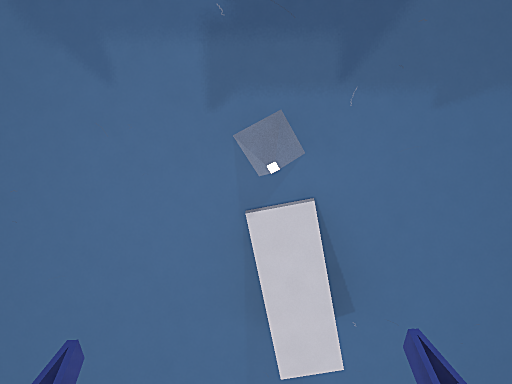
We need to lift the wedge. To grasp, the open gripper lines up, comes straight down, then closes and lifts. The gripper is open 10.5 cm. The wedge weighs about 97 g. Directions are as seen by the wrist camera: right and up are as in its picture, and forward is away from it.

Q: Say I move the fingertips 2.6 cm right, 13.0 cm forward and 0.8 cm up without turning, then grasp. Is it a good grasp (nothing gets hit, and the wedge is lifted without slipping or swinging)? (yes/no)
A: yes

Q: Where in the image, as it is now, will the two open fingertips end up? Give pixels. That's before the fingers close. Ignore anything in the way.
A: (208, 258) and (371, 254)

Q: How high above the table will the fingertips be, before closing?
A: 0.8 cm

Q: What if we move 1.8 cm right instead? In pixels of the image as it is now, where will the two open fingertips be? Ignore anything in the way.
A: (138, 348) and (460, 338)

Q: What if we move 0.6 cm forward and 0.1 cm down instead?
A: (89, 346) and (399, 335)

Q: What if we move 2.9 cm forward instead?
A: (113, 320) and (378, 312)

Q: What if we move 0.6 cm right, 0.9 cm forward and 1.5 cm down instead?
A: (110, 383) and (414, 372)
